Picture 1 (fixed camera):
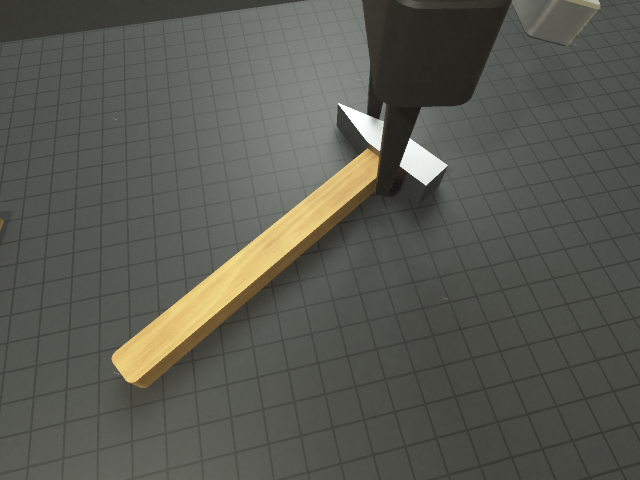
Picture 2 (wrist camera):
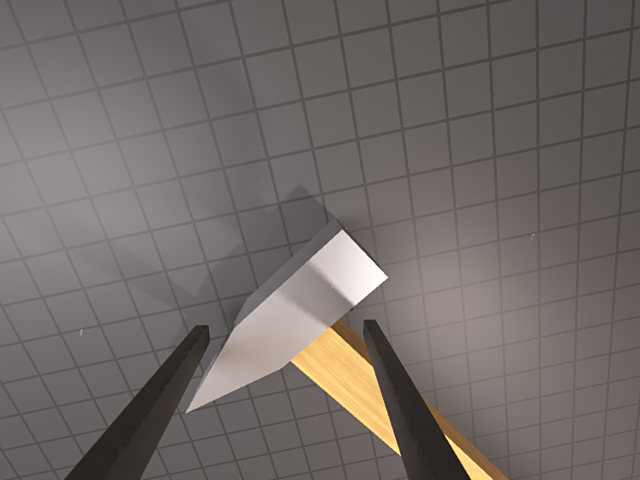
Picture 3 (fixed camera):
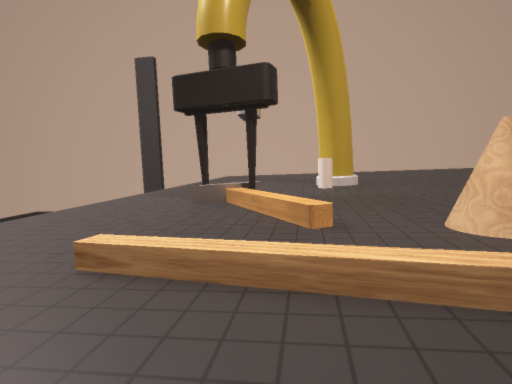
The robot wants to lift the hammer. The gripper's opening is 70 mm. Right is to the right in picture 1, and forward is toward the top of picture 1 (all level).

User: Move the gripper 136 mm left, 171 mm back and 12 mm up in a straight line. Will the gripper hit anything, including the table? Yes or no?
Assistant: Yes
